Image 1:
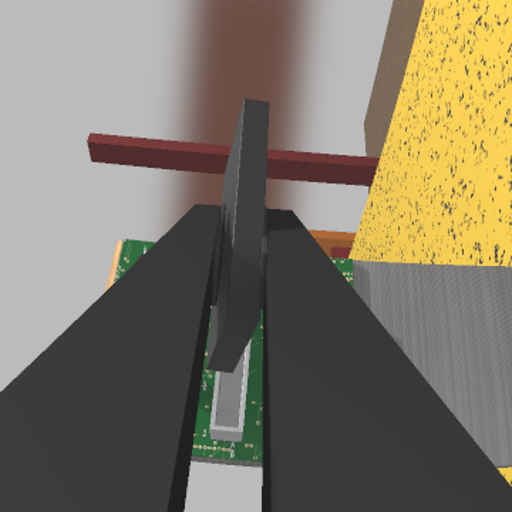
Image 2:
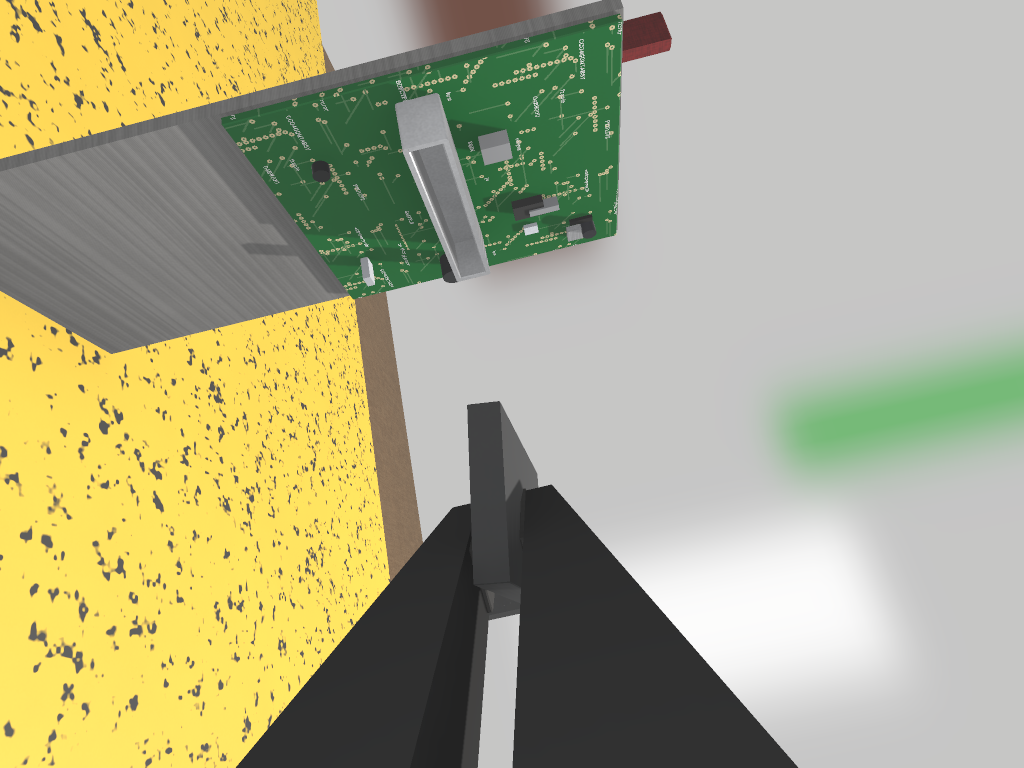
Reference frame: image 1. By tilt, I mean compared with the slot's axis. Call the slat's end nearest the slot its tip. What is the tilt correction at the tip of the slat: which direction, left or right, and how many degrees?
Right, 8°
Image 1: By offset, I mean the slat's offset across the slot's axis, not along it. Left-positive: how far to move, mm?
-3.4 mm
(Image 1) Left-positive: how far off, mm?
3.4 mm
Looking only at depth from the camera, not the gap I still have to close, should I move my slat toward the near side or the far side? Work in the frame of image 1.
Toward the far side.
